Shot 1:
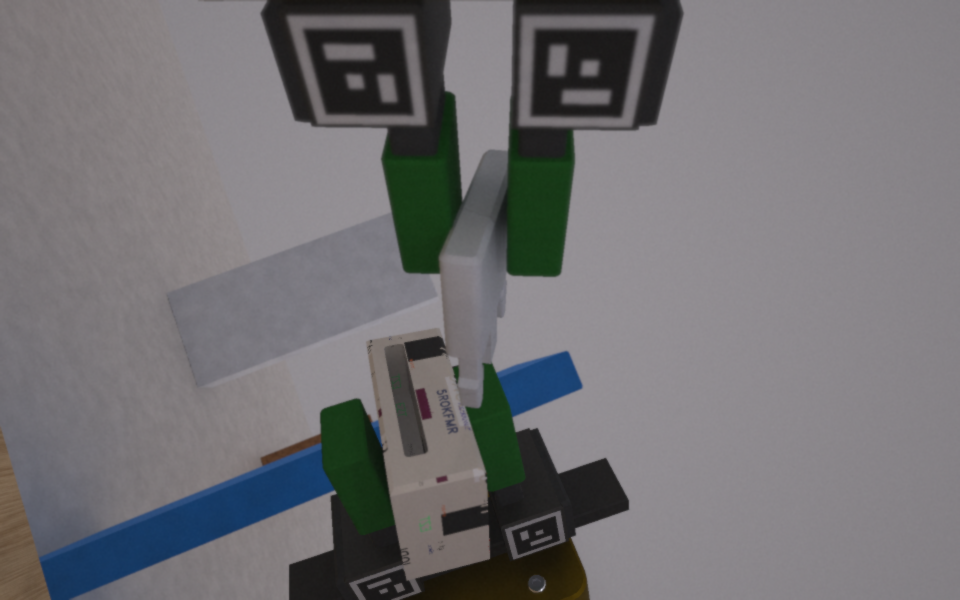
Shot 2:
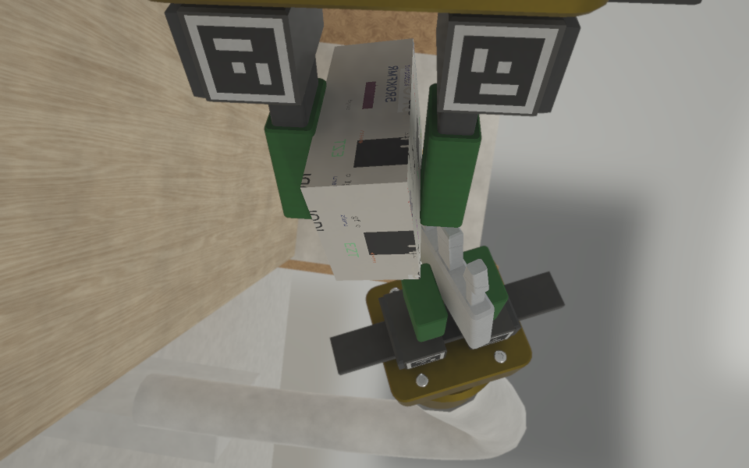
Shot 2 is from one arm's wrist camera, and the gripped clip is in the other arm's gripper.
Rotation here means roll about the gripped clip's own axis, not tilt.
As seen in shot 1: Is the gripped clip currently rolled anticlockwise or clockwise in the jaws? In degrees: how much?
clockwise, 8°
